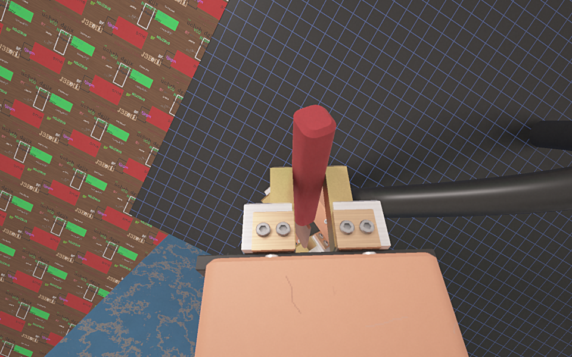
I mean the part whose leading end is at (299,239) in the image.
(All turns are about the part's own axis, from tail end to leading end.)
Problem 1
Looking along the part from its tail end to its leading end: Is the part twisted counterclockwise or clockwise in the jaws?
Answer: counterclockwise
